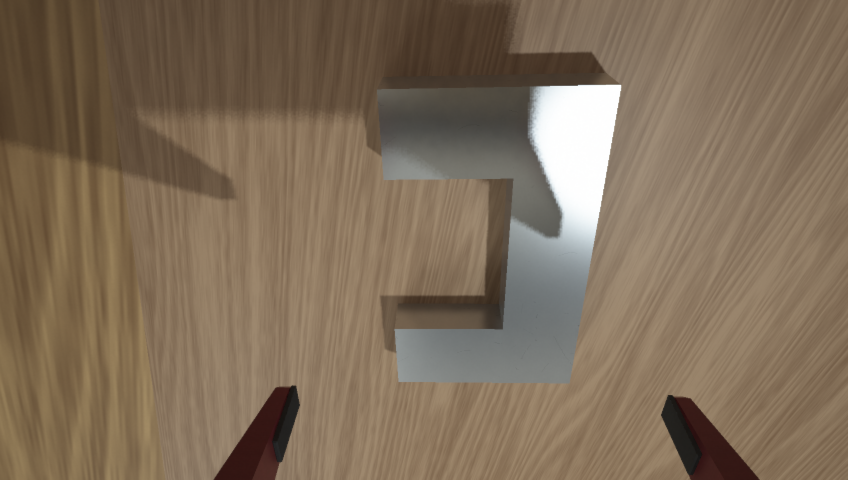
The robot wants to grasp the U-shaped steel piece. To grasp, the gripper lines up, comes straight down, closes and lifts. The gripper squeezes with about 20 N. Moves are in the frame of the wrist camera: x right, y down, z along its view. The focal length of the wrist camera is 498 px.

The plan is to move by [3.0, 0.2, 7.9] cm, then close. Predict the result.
A finger hits the U-shaped steel piece on the way in.

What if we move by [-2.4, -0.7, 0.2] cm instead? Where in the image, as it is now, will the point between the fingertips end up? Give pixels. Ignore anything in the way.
[384, 369]

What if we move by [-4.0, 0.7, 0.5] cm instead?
[324, 420]

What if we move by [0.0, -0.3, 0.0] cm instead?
[478, 388]

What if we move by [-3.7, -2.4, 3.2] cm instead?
[350, 292]
